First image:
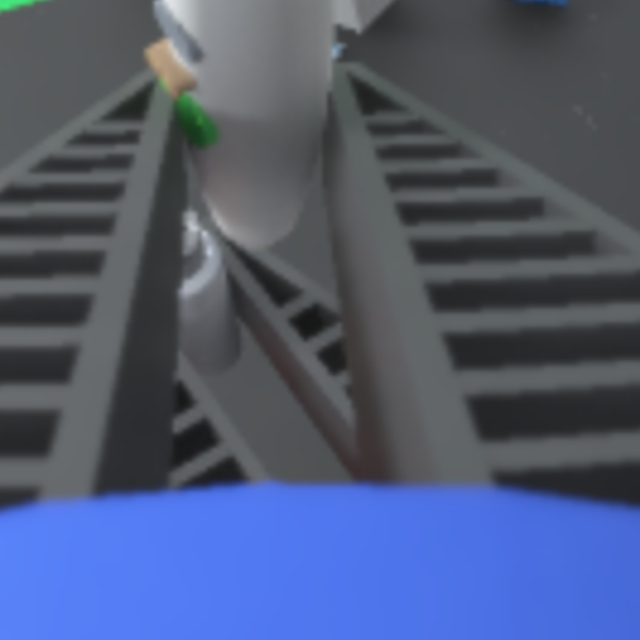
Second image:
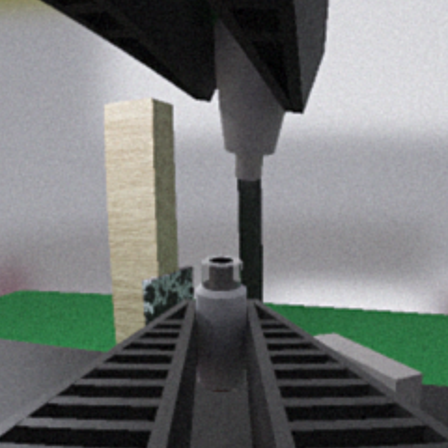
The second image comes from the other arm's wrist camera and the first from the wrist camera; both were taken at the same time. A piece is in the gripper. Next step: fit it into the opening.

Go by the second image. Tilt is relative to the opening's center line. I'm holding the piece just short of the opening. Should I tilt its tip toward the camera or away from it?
Toward the camera.
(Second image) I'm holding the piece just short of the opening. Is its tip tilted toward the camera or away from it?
Away from the camera.
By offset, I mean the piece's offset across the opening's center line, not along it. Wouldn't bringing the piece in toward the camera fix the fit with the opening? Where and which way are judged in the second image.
No
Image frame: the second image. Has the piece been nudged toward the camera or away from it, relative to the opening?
Toward it
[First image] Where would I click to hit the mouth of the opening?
(166, 231)
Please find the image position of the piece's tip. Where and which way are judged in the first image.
(257, 231)
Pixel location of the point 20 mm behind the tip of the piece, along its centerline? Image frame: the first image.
(254, 144)
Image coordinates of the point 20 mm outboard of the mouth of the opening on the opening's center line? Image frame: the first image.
(138, 146)
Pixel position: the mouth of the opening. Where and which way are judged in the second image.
(221, 260)
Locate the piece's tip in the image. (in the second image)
(247, 177)
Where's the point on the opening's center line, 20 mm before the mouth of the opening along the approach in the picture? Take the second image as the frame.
(221, 181)
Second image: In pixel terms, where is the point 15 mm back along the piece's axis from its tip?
(252, 101)
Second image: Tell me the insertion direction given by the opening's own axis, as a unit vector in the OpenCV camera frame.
[0.00, 0.91, 0.41]
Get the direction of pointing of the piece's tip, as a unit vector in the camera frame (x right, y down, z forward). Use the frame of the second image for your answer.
[-0.04, 0.84, 0.54]
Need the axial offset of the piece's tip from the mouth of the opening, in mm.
24.0 mm
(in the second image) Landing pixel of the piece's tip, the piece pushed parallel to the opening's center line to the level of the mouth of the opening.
(246, 292)
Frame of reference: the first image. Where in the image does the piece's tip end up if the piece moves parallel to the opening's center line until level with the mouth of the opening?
(280, 329)
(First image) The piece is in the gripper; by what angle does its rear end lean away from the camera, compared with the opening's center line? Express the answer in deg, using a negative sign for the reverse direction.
-8
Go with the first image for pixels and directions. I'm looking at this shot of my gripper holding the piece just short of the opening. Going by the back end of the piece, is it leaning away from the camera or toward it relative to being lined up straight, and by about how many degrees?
Toward the camera, 8°
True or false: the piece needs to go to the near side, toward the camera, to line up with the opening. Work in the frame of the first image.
False
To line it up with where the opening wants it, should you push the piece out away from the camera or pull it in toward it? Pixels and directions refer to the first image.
Push out
